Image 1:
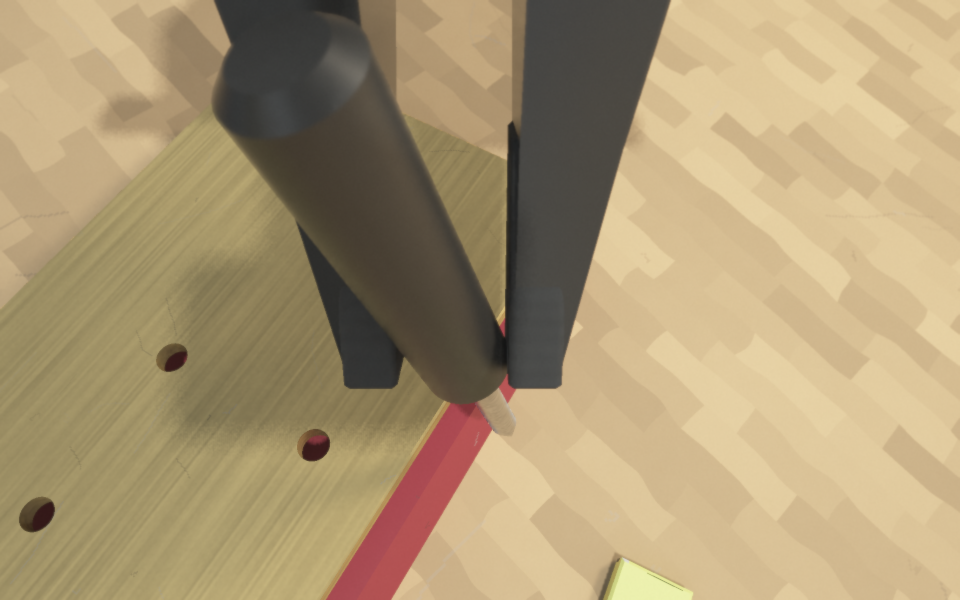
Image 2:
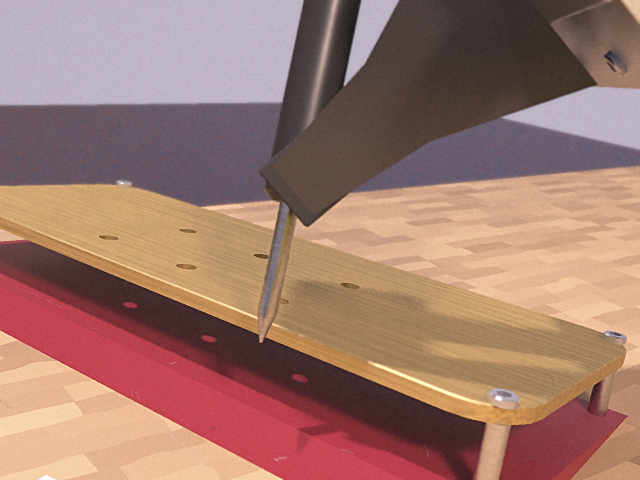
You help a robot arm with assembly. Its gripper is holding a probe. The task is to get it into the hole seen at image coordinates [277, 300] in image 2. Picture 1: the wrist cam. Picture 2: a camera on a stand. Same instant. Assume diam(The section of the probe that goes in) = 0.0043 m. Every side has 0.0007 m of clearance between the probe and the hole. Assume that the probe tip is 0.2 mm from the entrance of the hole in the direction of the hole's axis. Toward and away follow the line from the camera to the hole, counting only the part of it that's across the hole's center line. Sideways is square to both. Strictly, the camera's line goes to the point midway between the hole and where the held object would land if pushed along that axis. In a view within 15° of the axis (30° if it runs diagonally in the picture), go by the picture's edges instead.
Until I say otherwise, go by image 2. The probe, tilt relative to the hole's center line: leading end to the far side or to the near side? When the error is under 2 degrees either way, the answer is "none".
near side
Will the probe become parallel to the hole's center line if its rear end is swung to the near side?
yes
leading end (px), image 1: (510, 434)
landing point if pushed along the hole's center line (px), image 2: (260, 343)
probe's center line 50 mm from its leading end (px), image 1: (425, 295)
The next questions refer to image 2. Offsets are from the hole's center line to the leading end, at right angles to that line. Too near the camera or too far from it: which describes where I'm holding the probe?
Too near the camera.
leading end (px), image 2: (260, 342)
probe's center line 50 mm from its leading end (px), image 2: (309, 110)
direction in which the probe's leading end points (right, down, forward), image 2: [-0.20, 0.98, -0.02]
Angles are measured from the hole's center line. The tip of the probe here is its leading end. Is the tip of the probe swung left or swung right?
It's swung left.
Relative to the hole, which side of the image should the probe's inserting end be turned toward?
Right
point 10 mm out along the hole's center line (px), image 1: (299, 427)
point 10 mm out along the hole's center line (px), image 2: (283, 262)
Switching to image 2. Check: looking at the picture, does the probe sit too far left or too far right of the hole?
Too far left
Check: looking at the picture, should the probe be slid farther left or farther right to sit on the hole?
Farther right
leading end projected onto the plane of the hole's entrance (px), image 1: (510, 435)
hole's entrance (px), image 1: (313, 445)
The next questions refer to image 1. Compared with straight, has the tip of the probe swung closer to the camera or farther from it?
closer
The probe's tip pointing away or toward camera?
toward
